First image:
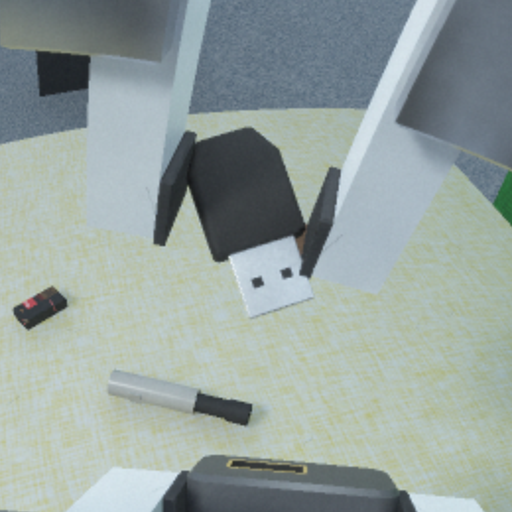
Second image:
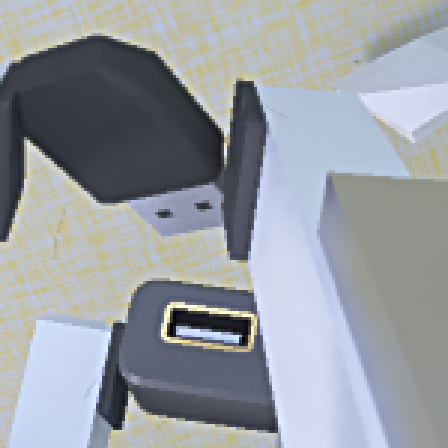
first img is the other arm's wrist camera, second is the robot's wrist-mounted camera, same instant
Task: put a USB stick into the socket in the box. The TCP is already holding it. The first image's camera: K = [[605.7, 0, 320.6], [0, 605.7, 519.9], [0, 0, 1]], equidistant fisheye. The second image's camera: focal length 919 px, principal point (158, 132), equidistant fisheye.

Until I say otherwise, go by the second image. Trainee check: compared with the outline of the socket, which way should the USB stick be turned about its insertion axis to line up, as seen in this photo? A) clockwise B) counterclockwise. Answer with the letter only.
A

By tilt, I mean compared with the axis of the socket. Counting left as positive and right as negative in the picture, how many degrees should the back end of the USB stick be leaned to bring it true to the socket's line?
-23°

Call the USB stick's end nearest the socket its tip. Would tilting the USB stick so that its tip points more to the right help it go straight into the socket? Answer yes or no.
no

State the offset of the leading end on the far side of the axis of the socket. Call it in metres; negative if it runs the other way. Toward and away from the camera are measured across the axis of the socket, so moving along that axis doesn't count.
0.006

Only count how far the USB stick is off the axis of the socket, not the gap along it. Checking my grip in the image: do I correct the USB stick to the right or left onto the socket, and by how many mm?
Left, 1 mm

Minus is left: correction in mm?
-1 mm

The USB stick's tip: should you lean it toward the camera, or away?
away

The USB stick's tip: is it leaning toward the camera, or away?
toward

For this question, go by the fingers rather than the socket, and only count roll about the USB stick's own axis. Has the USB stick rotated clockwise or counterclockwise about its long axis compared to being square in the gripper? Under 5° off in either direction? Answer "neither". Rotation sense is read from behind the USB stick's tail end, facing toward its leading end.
neither
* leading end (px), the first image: (281, 309)
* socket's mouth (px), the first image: (267, 466)
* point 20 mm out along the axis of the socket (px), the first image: (277, 351)
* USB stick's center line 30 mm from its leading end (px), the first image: (229, 157)
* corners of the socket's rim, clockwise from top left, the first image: (233, 460), (303, 466), (303, 473), (229, 466)
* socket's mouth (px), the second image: (209, 327)
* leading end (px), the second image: (205, 214)
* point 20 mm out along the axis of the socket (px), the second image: (202, 279)
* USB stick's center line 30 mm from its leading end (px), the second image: (78, 85)
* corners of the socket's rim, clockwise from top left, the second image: (171, 306), (252, 317), (247, 349), (165, 337)
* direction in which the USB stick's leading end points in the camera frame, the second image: [0.48, 0.51, 0.71]
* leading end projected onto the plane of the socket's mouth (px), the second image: (213, 291)
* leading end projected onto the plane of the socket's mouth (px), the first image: (268, 459)
